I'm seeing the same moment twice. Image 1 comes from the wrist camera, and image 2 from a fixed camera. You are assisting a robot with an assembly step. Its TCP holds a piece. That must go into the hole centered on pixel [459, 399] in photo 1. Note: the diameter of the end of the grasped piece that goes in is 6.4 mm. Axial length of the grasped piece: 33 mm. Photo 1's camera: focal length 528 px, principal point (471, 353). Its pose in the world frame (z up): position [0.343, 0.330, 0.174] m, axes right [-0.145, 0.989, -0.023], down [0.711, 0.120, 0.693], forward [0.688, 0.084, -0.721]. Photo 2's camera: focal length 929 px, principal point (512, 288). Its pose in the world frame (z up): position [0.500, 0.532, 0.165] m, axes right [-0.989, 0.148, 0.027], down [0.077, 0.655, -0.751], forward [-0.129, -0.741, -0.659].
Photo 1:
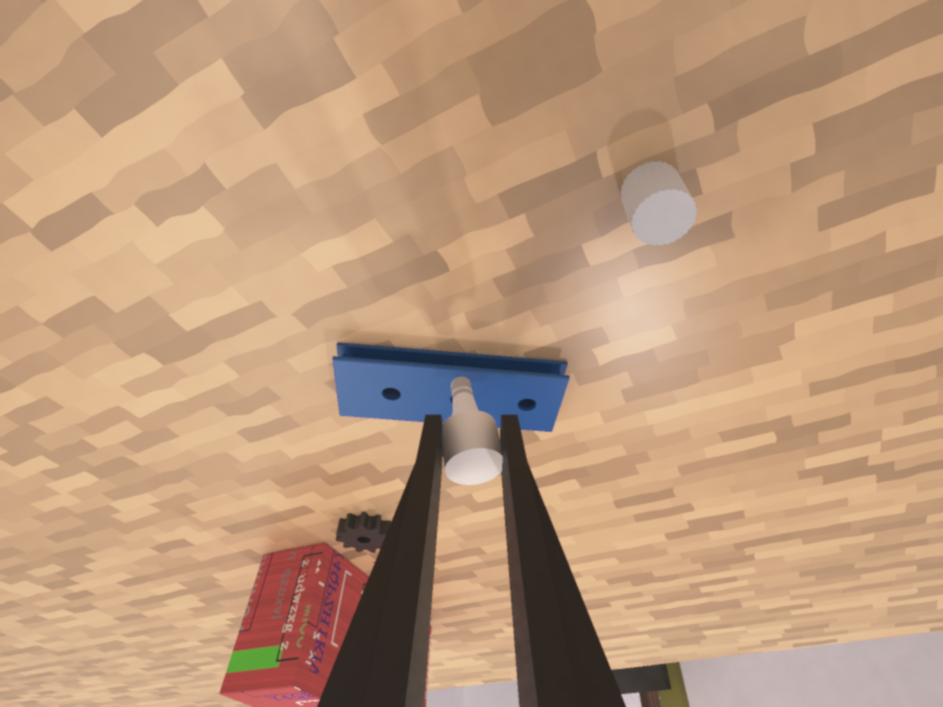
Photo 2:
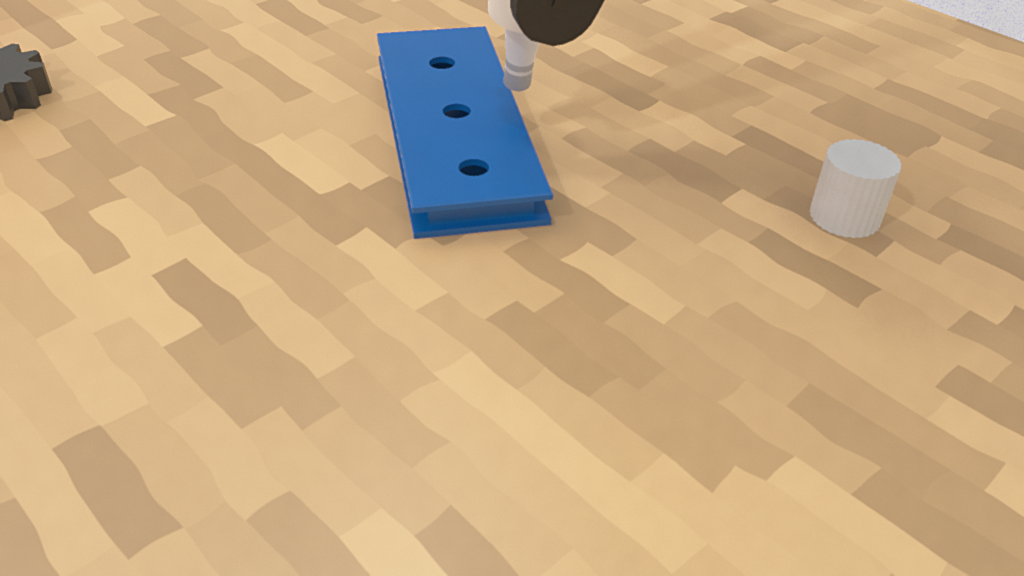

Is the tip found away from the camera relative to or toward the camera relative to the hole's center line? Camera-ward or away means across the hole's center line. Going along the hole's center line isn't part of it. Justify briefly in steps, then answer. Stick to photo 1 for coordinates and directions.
Photo 1: tip at (460, 383), hole at (459, 399)
Photo 2: tip at (517, 83), hole at (456, 110)
Let g be the gap along the axis, d the offset away from photo 1's camera, and s the offset to the right in photo 1
s ≈ 0.0 mm
In photo 1 it looks -5.1 mm out along the axis: 0.75 g + 0.66 d = -5.1
In photo 2 it looks 14.1 mm across the axis (right is positive): -0.98 d + 0.19 s = 14.1
Solving: g = 5.9 mm, d = -14.4 mm
So: toward

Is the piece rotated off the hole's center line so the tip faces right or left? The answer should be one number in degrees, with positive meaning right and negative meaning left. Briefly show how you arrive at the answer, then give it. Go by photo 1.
Tip at (460, 383)
30 mm back along its center line: (473, 459)
If it were straight, that would be at (456, 462)
The difference has a component of 17.1 px right
At about 3.57 px/mm, that's 17.1 / 3.57 = 4.8 mm
Its back end leans asin(4.8 / 30) = 9° that way, so its tip points left
So: -9

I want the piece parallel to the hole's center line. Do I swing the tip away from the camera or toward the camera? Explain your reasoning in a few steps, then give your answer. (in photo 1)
Tip at (460, 383)
30 mm back along its center line: (473, 459)
If it were straight, that would be at (456, 462)
The difference has a component of 2.2 px toward the camera
At about 2.07 px/mm, that's 2.2 / 2.07 = 1.1 mm
Its back end leans asin(1.1 / 30) = 2° that way, so its tip points away from the camera
So: toward
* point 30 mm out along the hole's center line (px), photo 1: (455, 473)
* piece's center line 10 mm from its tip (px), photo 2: (521, 46)
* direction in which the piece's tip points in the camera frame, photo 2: [-0.10, 0.64, 0.76]
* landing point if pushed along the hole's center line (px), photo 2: (516, 104)
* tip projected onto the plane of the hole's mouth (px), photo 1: (461, 370)

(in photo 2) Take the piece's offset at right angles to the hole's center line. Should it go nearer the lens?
Yes

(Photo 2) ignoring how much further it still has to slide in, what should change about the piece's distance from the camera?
make it closer

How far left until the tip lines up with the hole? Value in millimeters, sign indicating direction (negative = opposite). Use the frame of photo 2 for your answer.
+13.9

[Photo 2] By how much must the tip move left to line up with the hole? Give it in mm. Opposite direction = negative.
+13.9
